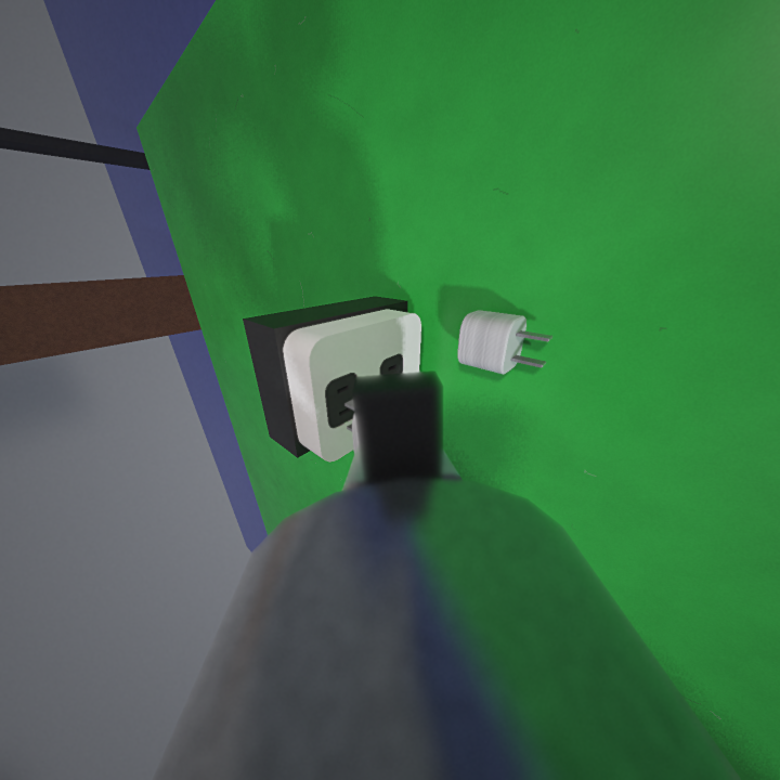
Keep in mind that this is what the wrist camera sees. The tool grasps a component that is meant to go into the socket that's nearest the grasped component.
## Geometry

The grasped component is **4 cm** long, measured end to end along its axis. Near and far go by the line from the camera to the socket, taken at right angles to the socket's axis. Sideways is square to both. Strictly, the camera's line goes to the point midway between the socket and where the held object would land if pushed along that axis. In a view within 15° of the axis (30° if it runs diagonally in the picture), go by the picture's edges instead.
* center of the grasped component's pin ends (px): (350, 413)
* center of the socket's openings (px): (343, 400)
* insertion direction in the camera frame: [-0.76, -0.29, 0.58]
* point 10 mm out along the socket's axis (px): (357, 407)
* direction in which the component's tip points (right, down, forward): [-0.76, -0.29, 0.58]
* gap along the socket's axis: 10 mm
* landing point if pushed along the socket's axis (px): (337, 407)
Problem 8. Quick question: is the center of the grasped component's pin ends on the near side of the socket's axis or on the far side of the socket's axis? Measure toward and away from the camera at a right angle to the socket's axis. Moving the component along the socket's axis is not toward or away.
near side
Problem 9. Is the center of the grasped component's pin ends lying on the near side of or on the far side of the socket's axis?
near side
